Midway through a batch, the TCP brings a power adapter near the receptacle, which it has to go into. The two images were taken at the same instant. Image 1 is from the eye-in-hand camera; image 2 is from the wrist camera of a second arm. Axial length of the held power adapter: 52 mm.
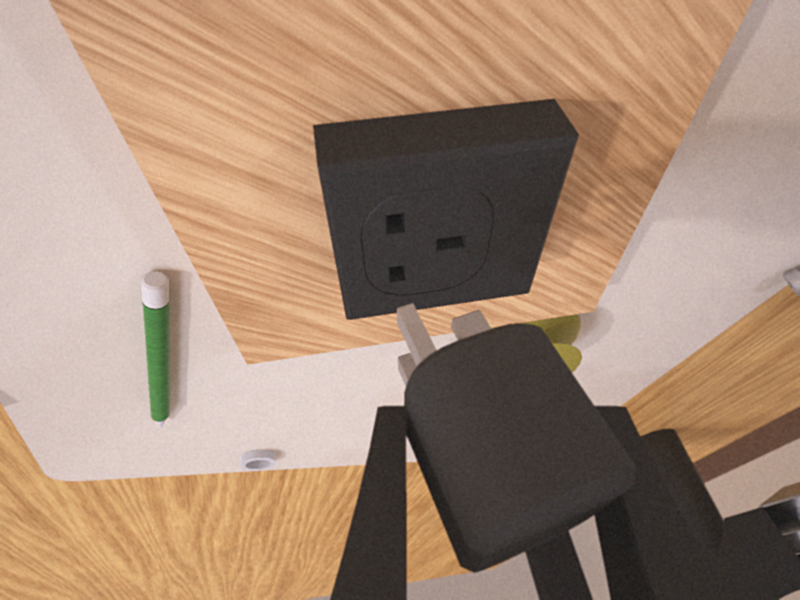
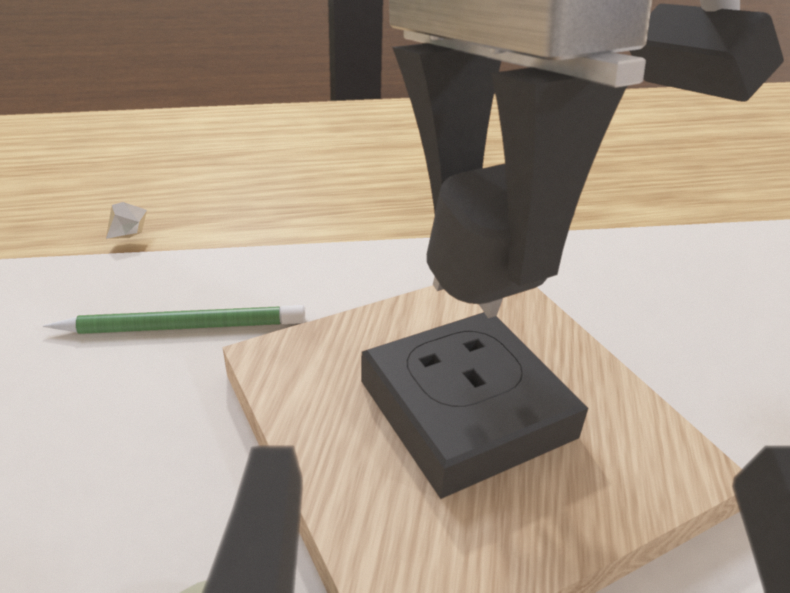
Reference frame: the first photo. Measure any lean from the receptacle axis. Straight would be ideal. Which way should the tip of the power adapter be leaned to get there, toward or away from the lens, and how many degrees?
Away from the lens, 3°
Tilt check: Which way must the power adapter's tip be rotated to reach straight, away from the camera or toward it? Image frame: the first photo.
The tip must be rotated 3° away from the camera.
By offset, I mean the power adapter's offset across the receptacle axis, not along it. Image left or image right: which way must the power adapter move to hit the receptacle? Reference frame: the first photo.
Image right
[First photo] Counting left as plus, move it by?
-2.9 mm
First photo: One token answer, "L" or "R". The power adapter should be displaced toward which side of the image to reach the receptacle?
R
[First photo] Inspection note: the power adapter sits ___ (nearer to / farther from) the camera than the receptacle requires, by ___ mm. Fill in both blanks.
Nearer to, 5.4 mm
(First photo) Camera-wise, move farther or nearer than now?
Farther
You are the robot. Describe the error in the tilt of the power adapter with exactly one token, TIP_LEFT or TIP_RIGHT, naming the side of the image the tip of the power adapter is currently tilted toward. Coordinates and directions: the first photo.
TIP_LEFT
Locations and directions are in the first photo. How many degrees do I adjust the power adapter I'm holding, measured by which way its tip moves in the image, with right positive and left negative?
11°
